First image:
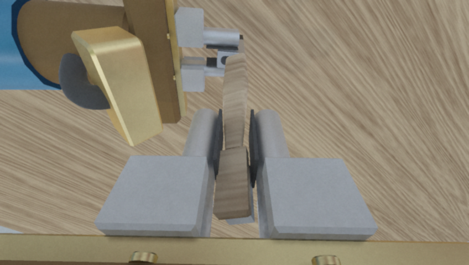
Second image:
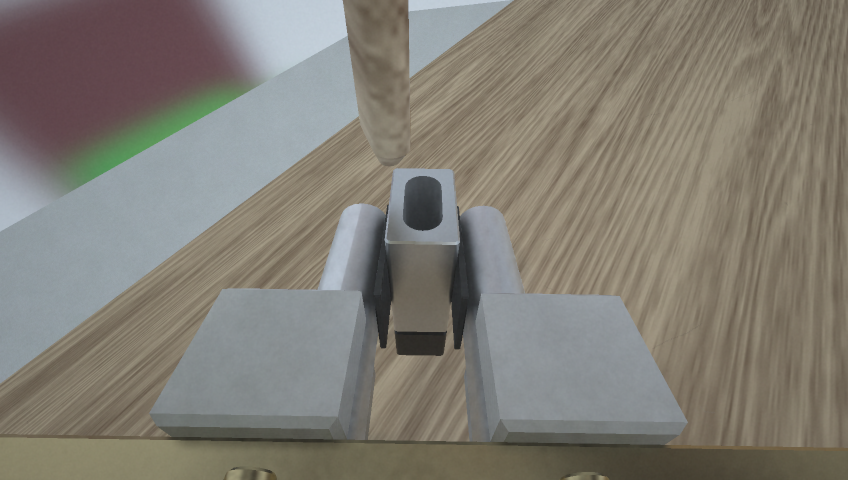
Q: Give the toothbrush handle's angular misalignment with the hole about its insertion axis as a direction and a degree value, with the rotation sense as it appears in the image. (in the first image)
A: anticlockwise 22 deg
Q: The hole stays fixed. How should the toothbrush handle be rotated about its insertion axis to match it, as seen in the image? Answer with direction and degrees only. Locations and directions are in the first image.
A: clockwise 22 degrees
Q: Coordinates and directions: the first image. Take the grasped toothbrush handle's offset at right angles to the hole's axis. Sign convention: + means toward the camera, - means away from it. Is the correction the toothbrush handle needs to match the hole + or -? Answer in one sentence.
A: The correction is -.
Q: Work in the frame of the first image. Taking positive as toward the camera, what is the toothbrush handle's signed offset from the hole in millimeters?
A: +7 mm
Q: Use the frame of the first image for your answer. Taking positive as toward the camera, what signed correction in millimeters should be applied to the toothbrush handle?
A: -7 mm
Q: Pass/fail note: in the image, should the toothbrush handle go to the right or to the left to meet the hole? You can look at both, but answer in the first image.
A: To the left
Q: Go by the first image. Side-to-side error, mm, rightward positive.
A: 4 mm
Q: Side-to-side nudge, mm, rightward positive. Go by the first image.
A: -4 mm
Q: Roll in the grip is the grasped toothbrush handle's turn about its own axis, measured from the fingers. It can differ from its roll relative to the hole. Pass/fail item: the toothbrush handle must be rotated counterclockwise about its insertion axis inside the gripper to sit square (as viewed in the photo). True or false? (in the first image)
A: False
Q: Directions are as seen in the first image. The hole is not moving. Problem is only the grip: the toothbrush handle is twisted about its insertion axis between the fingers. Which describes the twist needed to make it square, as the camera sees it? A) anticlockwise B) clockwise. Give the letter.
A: B
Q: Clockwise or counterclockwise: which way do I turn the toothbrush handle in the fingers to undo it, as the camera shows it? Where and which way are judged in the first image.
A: clockwise
